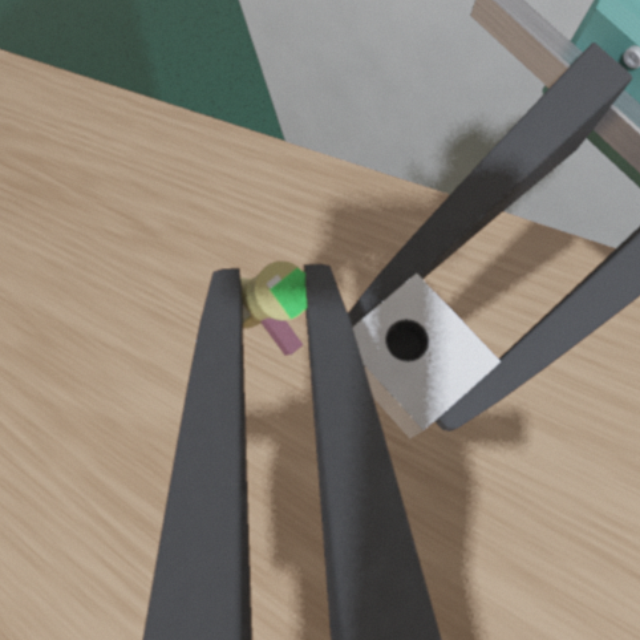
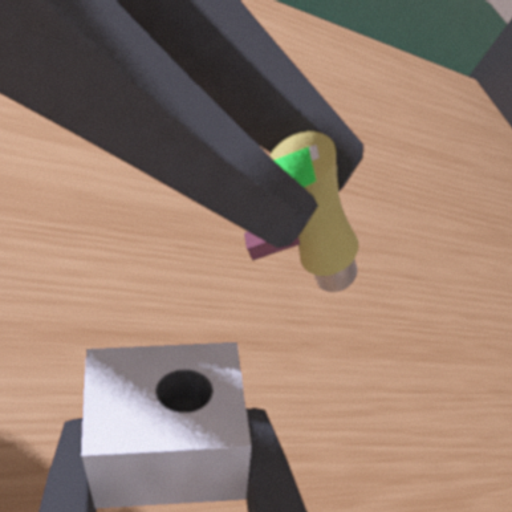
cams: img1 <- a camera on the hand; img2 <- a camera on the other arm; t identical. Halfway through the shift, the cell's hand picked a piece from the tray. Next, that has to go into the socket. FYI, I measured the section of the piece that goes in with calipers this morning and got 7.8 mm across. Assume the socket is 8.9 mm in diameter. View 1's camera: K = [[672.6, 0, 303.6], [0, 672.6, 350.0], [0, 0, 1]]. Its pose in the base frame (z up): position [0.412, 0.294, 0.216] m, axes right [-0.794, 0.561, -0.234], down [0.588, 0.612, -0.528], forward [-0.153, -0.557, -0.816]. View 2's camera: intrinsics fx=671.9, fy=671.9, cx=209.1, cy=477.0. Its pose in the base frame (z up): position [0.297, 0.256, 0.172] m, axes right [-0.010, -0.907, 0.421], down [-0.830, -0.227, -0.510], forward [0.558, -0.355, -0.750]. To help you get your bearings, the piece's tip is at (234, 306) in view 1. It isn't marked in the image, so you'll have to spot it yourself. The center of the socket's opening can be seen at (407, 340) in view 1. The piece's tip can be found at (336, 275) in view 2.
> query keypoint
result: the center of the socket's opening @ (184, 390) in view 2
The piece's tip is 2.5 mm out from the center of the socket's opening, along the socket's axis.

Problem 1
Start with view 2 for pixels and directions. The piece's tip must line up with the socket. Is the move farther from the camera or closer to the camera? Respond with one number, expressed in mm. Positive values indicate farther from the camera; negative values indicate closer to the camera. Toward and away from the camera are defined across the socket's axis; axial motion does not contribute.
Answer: -29.0

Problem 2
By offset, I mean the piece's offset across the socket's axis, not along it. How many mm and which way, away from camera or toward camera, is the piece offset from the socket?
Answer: 29.0 mm away from the camera.

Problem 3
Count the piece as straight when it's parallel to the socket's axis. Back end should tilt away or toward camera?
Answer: away

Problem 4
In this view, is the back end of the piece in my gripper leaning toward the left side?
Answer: Yes

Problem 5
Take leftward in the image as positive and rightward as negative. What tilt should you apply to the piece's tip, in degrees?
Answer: 19.7°

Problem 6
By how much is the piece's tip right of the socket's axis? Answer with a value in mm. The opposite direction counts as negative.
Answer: 24.3

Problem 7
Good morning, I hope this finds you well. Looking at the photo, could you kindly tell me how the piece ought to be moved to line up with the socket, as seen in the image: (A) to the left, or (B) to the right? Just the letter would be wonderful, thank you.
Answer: A
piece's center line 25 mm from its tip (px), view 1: (276, 292)
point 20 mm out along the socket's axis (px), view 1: (425, 314)
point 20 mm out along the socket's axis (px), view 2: (181, 297)
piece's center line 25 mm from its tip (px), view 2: (305, 176)
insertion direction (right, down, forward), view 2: [-0.01, 0.55, 0.83]
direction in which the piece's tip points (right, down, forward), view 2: [0.36, 0.34, 0.87]
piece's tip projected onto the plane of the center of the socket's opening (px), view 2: (334, 286)
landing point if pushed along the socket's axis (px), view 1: (235, 310)
